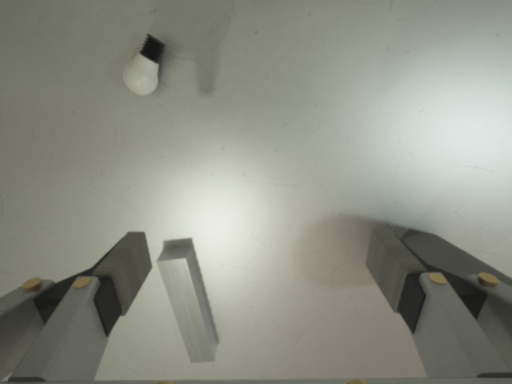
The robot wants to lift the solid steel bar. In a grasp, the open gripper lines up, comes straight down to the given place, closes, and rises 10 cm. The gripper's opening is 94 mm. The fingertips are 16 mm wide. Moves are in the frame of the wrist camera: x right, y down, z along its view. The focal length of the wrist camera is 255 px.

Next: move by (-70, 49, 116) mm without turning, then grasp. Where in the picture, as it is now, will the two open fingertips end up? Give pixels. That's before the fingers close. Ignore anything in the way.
(125, 274) and (231, 273)

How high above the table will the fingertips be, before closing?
6 mm

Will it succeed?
Yes.
